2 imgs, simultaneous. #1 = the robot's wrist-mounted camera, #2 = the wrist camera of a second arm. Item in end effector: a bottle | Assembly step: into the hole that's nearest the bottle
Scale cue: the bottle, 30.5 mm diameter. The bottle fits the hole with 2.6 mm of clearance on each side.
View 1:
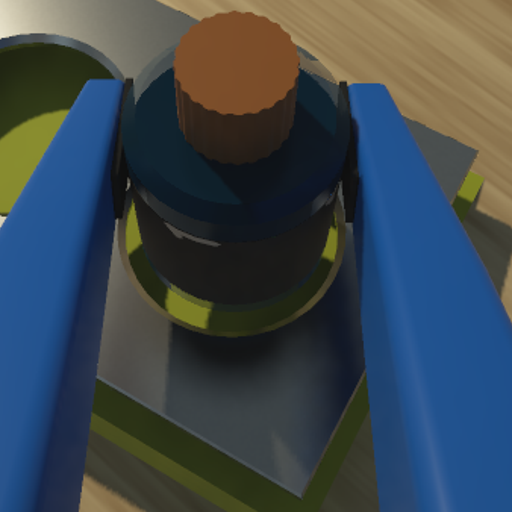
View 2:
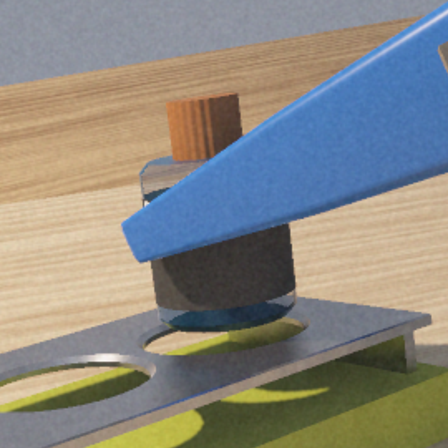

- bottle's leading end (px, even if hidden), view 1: [234, 227]
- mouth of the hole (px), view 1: [231, 226]
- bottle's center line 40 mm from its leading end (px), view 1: [236, 95]
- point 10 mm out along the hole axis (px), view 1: [232, 199]
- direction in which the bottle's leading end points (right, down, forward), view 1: [-0.01, 0.49, 0.87]
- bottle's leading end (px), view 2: [228, 316]
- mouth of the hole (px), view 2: [222, 330]
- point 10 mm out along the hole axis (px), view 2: [217, 286]
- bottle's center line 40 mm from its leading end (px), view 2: [206, 133]
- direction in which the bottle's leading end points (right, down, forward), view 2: [0.14, 0.97, 0.22]
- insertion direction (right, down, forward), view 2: [0.14, 0.97, 0.22]
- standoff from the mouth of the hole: 3.0 mm
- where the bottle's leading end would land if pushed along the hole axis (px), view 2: [230, 330]
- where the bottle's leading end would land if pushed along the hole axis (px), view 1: [233, 235]

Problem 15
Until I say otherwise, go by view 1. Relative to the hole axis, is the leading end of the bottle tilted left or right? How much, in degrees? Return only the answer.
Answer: 0 degrees

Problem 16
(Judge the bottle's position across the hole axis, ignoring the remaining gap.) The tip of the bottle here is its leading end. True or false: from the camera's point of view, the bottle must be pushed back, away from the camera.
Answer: True

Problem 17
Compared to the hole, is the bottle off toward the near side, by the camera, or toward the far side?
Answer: Toward the near side, 1.6 mm.

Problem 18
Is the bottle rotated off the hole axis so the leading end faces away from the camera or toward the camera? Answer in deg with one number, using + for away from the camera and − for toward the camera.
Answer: 0
